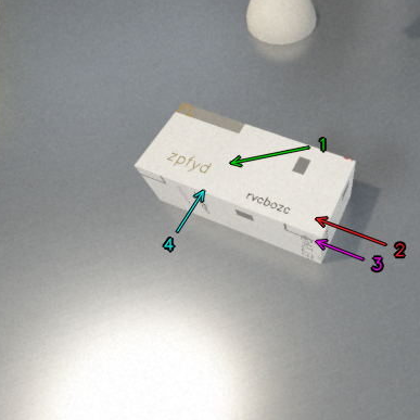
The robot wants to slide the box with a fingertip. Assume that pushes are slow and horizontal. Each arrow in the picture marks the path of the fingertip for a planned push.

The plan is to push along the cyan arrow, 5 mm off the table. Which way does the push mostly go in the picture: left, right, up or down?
up

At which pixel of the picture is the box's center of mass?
(250, 182)

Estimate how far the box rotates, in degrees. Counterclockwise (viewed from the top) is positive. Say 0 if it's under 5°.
-18
